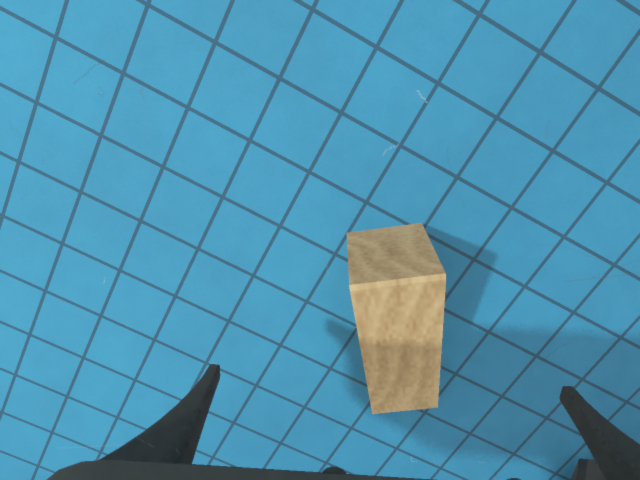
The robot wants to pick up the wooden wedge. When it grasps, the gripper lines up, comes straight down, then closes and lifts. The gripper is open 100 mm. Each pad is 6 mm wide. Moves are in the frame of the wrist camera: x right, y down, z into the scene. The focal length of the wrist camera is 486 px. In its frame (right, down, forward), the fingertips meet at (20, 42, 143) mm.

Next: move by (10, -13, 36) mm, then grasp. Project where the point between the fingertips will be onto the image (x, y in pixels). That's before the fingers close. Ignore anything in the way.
(402, 316)

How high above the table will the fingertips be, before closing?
20 mm

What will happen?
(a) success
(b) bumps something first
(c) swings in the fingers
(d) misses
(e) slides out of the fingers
a

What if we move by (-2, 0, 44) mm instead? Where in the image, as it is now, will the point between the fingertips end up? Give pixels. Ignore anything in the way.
(368, 348)

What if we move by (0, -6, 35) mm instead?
(376, 336)

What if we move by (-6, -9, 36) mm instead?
(360, 329)

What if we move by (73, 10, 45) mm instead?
(563, 373)

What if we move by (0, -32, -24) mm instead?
(403, 280)

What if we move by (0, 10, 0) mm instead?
(389, 417)

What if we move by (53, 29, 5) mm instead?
(563, 472)
